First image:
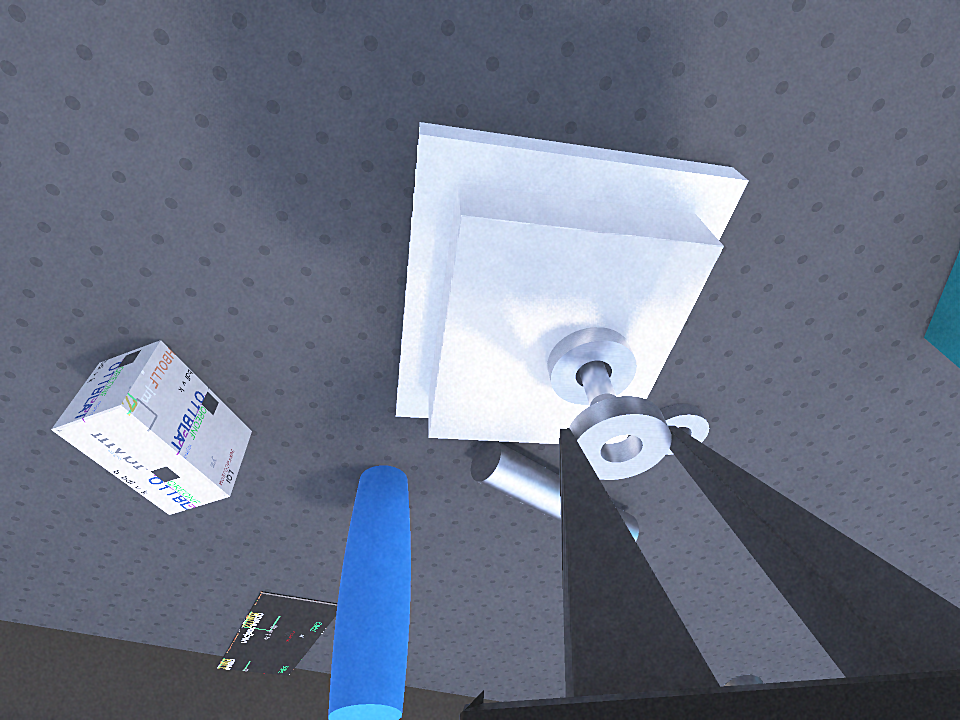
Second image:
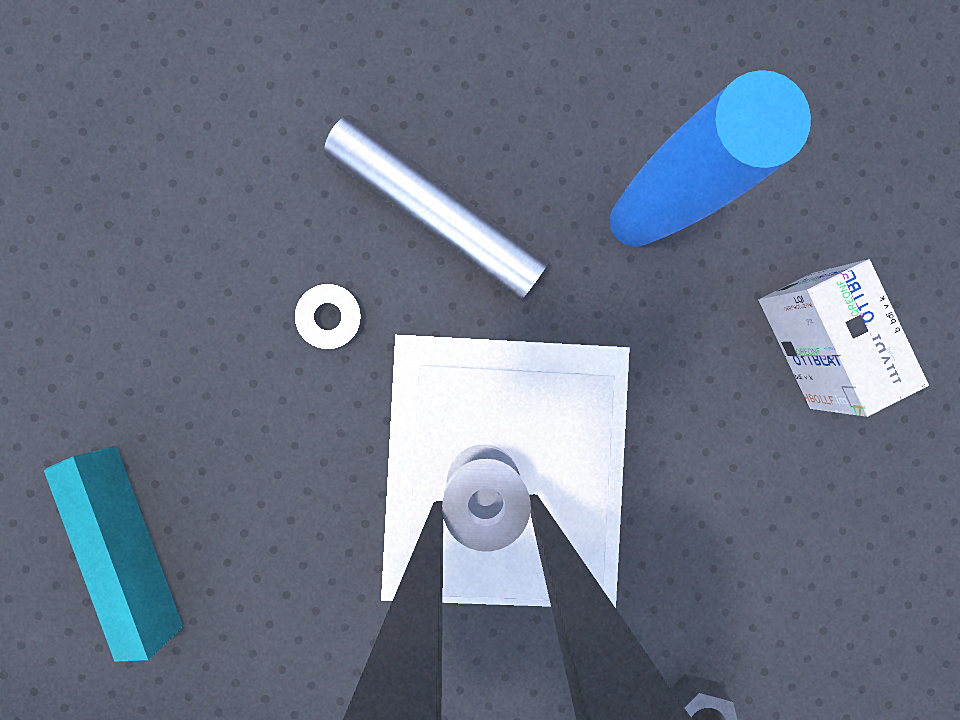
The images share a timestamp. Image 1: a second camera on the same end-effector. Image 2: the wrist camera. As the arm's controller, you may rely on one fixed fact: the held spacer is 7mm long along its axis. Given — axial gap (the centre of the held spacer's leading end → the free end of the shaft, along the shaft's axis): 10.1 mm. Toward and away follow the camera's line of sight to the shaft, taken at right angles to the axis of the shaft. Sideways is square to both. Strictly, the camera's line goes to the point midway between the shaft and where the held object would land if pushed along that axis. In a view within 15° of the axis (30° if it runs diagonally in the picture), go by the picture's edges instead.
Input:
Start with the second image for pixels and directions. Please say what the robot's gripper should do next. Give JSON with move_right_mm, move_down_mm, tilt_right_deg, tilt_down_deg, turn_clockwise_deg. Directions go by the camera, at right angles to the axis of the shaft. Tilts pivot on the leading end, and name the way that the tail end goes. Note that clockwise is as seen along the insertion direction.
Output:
{"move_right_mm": 0.5, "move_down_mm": 0.2, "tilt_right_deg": 0, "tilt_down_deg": 0, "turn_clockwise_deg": 0}
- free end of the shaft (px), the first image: (604, 403)
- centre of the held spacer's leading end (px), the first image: (614, 429)
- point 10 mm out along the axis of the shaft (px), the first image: (613, 429)
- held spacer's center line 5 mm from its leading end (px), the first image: (619, 443)
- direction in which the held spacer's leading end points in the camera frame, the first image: [-0.07, -0.64, 0.76]
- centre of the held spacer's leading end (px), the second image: (485, 501)
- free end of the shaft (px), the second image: (485, 493)
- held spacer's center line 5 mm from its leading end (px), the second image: (486, 505)
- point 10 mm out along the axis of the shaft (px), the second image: (487, 501)
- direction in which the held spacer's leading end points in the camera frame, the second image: [-0.04, 0.00, 1.00]
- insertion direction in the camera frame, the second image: [-0.04, 0.00, 1.00]
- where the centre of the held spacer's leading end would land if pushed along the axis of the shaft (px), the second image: (484, 493)
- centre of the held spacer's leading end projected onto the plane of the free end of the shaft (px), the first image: (605, 404)
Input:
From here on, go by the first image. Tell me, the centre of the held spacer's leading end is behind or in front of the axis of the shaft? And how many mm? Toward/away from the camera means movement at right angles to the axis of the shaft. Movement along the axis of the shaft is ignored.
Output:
0 mm
